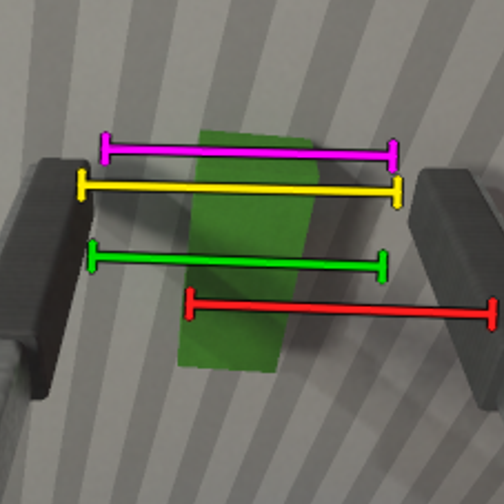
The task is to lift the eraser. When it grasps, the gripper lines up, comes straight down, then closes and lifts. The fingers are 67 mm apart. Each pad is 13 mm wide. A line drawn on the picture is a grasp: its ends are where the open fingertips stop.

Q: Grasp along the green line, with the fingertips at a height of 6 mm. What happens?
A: It's held firmly, and lifts cleanly.
